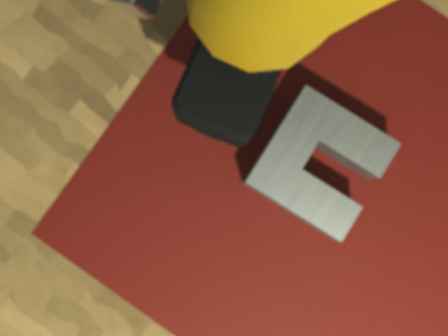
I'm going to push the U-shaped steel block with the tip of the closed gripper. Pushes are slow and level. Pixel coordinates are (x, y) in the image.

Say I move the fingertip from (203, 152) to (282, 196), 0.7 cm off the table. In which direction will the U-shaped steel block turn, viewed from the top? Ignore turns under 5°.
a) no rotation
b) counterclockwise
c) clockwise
b
